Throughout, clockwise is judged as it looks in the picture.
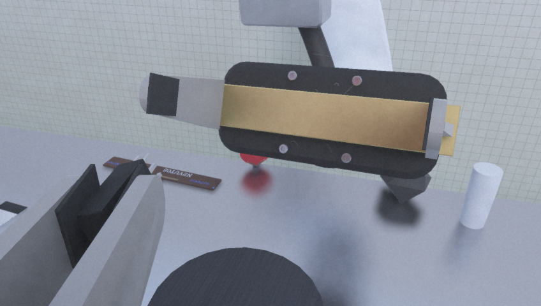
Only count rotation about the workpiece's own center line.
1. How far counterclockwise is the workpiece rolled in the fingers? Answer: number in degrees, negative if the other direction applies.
19

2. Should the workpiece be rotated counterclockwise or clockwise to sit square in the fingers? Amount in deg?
clockwise, 19 deg
